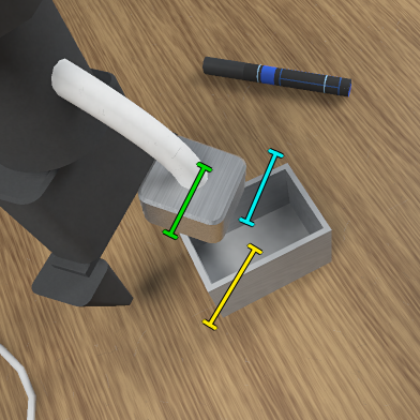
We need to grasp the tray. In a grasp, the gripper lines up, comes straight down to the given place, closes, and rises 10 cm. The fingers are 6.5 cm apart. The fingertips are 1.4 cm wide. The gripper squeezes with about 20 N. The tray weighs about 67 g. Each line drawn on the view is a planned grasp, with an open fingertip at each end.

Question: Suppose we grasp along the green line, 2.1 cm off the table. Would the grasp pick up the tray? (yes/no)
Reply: no
